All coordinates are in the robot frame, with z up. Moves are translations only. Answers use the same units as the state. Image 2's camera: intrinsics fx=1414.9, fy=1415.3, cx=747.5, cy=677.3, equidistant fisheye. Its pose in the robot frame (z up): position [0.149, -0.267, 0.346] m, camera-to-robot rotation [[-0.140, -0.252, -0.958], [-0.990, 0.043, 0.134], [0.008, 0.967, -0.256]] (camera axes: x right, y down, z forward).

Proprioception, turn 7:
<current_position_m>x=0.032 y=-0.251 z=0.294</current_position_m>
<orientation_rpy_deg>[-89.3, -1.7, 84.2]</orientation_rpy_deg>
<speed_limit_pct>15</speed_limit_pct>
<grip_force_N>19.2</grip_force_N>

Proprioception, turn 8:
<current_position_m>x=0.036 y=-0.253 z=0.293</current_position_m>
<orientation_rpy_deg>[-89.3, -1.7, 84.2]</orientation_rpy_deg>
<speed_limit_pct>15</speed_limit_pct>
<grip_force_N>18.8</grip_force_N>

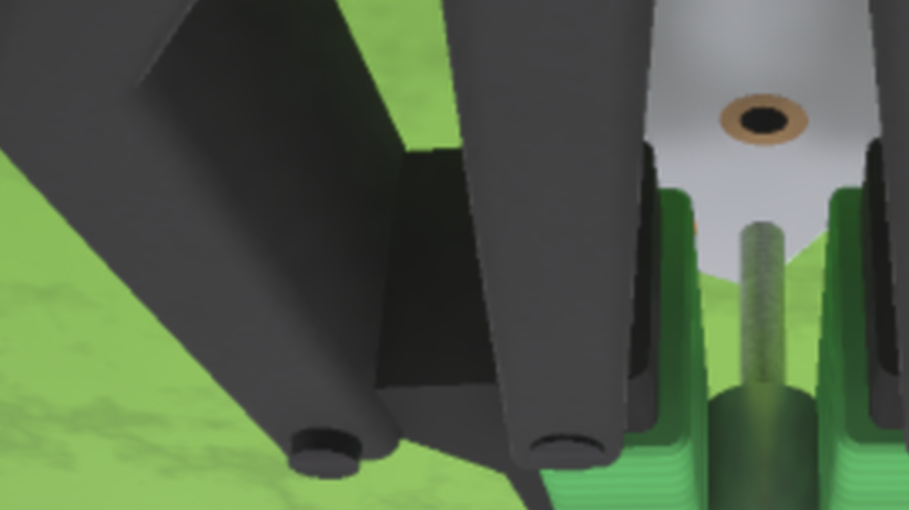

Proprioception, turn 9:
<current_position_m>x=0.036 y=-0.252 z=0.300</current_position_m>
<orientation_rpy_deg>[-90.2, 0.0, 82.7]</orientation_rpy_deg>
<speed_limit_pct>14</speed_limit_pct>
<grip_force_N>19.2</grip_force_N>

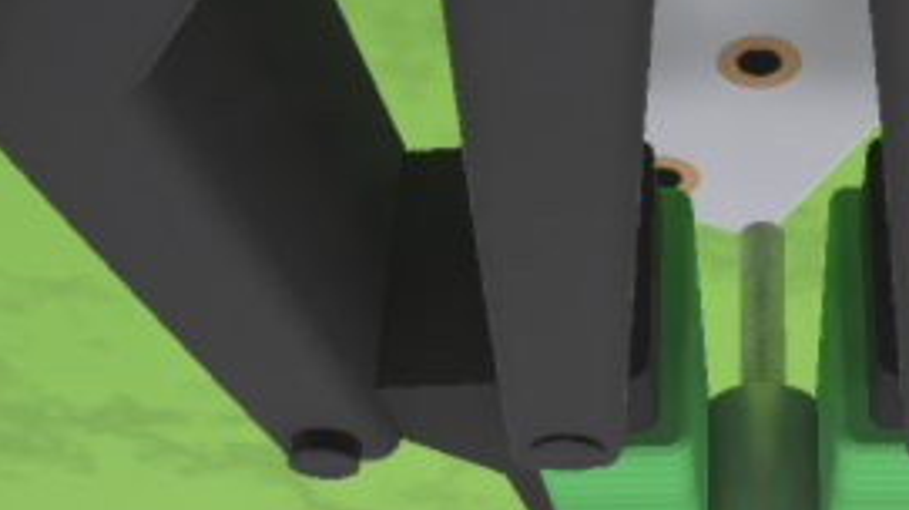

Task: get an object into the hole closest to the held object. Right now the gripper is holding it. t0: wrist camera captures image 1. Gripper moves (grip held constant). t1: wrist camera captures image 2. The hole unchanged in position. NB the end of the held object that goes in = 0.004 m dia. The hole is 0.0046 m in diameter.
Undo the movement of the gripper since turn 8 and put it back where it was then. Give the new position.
x=0.036 y=-0.253 z=0.293
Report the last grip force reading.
19.2 N
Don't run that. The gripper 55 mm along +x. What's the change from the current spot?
x=0.055 y=0.000 z=0.000
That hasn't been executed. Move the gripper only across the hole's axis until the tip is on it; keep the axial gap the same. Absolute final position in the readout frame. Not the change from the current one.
x=0.036 y=-0.252 z=0.300
